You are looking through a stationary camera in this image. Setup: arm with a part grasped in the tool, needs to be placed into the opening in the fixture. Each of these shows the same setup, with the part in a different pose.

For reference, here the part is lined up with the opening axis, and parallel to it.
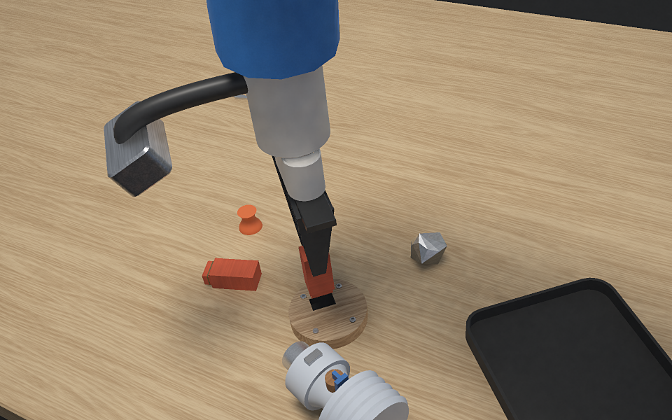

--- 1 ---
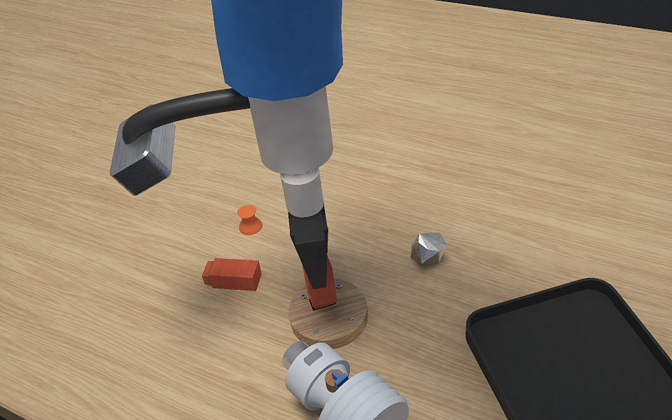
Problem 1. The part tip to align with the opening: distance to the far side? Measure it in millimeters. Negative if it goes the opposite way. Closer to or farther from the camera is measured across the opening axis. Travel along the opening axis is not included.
0

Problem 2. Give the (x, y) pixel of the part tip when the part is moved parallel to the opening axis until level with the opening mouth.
(323, 301)

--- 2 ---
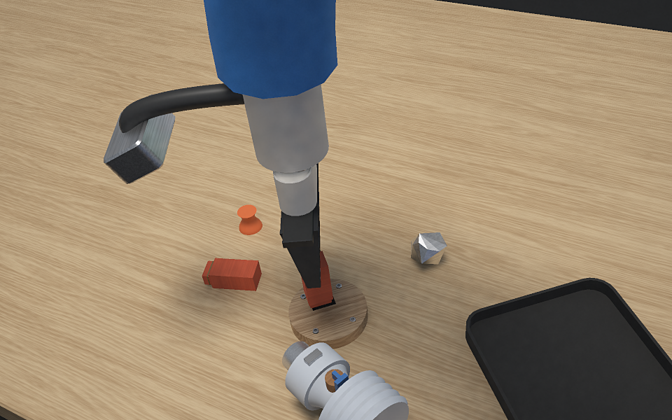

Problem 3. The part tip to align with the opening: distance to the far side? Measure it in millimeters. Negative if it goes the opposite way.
0

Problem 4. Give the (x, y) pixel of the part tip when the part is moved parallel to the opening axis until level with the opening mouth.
(319, 302)

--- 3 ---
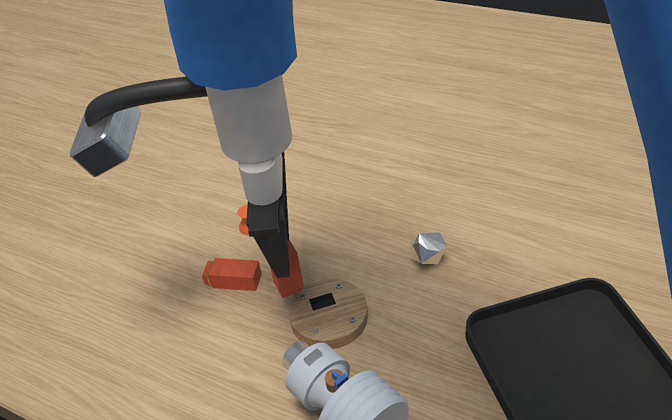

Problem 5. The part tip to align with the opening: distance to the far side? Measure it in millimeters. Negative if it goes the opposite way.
-16

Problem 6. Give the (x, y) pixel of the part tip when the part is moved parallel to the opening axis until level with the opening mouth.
(290, 292)

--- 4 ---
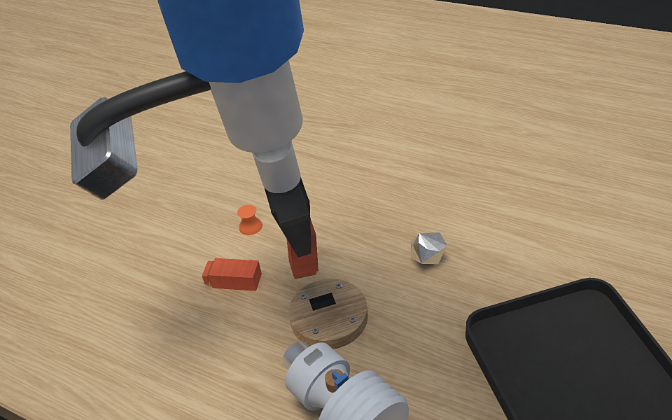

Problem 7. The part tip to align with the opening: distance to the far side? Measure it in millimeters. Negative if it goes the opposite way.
-9

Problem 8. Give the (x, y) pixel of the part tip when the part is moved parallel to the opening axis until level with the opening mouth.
(308, 295)

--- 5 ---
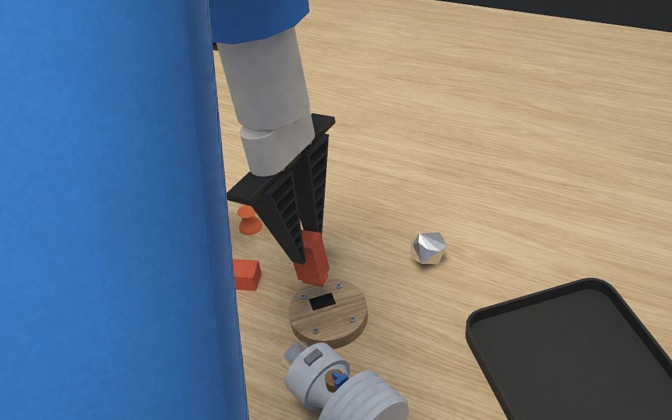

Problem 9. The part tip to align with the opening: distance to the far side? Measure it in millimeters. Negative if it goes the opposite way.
-2

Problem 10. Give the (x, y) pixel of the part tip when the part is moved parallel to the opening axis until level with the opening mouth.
(319, 300)

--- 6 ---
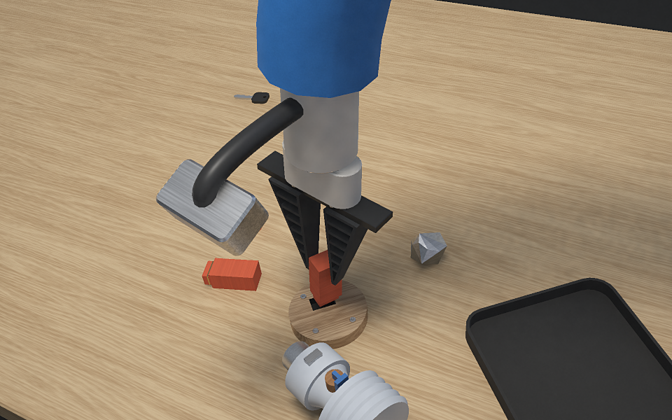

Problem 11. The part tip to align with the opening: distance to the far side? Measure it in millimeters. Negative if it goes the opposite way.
-2

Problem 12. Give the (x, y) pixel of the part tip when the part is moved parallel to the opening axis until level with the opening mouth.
(326, 299)
